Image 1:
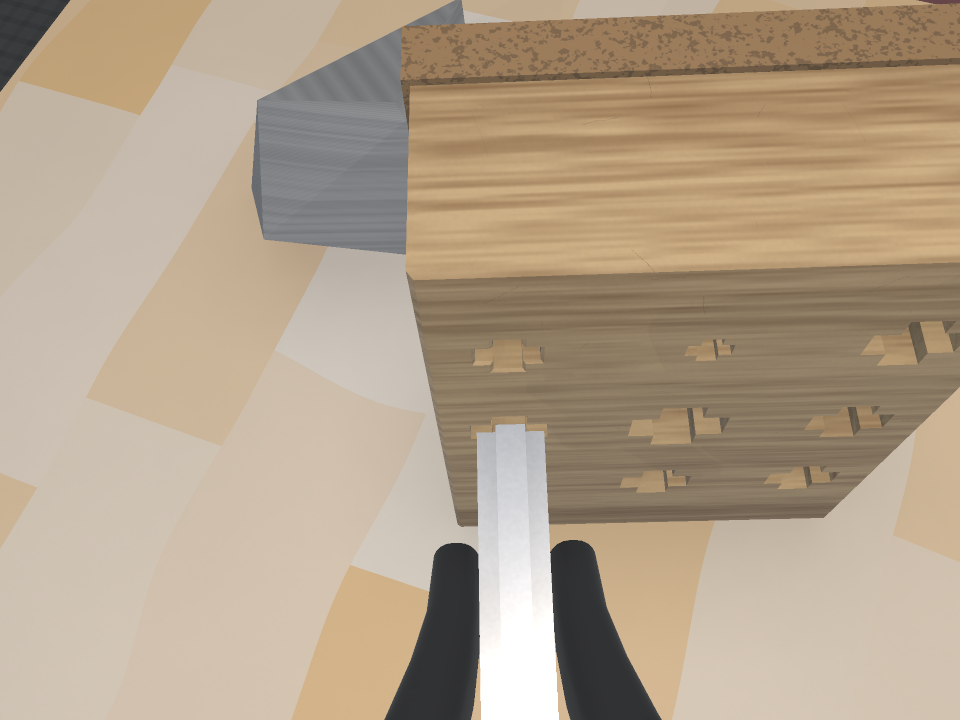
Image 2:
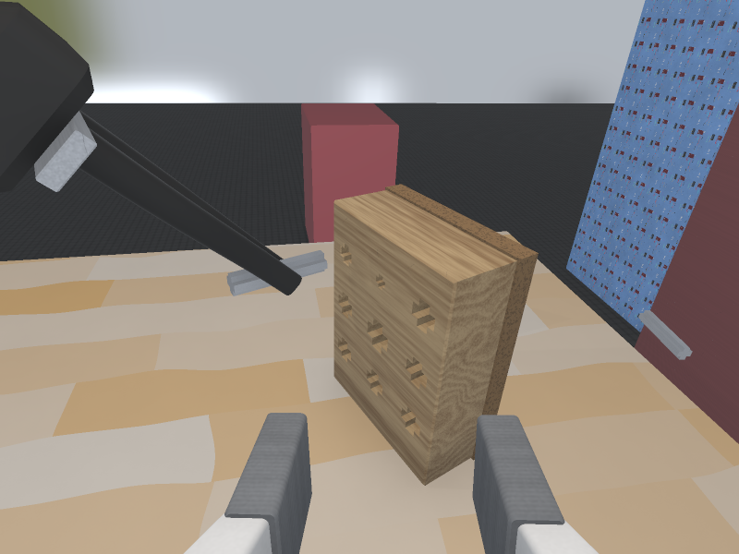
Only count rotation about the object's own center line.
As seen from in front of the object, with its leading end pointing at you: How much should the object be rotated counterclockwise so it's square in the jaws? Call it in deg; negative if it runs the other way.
0

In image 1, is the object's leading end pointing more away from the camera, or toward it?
Away
